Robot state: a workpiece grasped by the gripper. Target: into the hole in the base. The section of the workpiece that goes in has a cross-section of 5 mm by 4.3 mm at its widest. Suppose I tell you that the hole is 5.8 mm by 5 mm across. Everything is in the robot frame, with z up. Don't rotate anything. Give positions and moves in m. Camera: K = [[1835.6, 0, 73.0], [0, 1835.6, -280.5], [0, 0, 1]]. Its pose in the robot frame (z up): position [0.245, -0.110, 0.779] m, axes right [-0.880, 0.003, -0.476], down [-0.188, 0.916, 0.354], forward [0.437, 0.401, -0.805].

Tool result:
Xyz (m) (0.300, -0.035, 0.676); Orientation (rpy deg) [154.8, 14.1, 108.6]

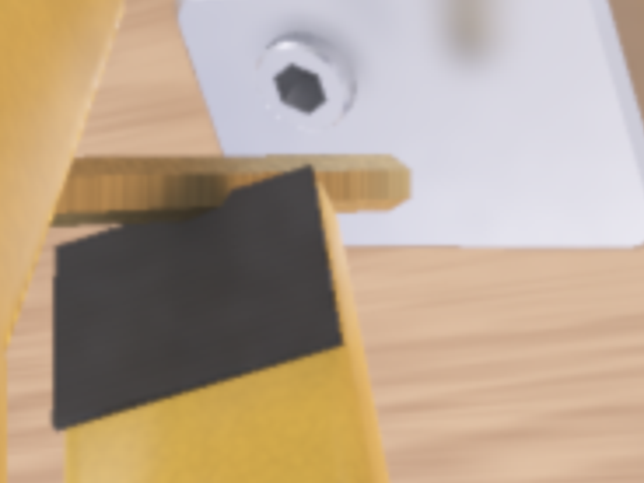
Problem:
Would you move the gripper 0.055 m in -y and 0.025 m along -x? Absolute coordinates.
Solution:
(0.275, -0.090, 0.676)
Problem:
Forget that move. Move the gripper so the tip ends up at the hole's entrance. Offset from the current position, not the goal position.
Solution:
(0.013, 0.000, -0.009)
